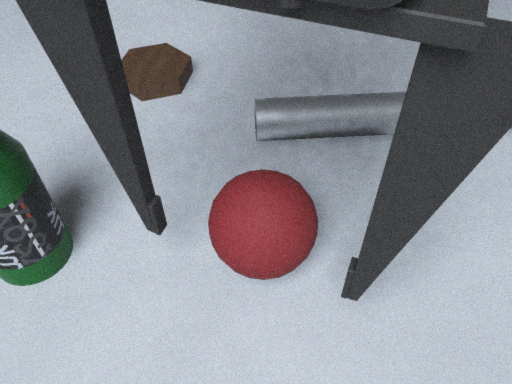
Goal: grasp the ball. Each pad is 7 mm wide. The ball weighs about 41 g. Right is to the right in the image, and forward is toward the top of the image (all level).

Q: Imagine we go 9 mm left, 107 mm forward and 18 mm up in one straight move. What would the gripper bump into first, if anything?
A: Nothing
